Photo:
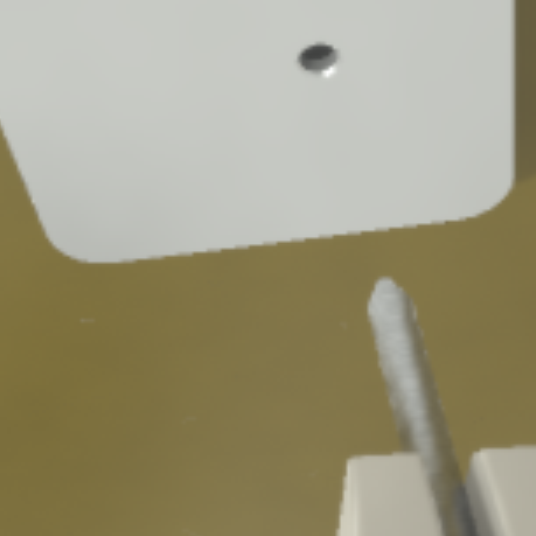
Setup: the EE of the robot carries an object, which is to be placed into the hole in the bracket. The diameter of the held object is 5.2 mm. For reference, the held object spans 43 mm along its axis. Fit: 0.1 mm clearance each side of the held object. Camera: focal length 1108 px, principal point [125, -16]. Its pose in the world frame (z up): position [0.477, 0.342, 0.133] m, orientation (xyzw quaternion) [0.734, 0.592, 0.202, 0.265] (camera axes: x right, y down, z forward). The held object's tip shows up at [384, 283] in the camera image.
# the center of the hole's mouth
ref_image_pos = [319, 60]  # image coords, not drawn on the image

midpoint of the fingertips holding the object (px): [437, 490]
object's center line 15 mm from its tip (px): [414, 399]
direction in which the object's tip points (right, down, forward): [-0.03, -0.62, 0.79]
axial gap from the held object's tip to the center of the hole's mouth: 38.1 mm
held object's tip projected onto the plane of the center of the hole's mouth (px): [340, 62]
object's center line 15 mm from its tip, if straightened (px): [407, 400]

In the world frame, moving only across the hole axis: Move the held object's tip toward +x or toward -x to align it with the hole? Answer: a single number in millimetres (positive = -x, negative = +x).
+1.0

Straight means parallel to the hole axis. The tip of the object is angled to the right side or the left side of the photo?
It is angled to the left side.

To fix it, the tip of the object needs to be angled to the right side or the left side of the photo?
It needs to be angled to the right side.

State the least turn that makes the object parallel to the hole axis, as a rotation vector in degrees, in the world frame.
[3, 0, 0]

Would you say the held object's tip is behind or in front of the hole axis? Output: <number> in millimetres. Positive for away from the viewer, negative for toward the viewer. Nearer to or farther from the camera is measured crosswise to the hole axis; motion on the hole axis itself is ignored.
+1.1

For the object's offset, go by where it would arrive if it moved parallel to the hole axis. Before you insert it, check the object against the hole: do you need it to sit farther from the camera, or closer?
Closer

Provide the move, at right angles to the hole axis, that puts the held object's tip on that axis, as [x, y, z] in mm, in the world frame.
[-1.0, -3.0, 0.0]

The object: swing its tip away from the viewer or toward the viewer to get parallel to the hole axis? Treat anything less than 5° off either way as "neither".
neither
